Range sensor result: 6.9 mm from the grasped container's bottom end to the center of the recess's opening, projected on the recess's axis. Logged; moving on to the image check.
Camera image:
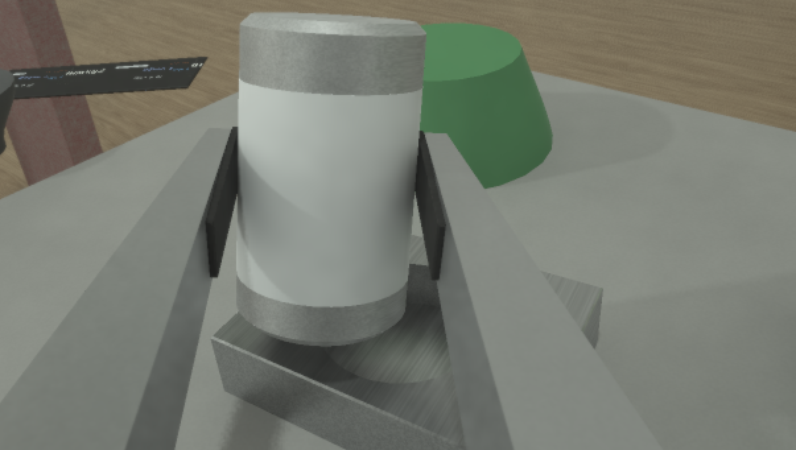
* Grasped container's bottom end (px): x=321, y=308
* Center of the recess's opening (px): x=401, y=317
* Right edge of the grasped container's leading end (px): x=395, y=310
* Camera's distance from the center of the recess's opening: 15.7 cm
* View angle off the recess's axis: 47°
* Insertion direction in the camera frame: [0.09, 0.87, 0.49]
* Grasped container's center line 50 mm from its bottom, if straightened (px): x=288, y=97
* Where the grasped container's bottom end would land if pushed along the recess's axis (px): x=324, y=331

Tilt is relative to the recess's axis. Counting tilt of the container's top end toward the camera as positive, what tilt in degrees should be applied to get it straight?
15°

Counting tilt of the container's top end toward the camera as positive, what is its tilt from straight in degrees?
-15°

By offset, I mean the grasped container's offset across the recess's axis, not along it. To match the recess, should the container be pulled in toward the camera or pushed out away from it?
Pushed out

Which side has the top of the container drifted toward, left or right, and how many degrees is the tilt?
Right, 9°

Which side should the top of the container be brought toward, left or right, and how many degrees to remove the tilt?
Left, 9°
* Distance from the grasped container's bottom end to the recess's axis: 17.3 mm
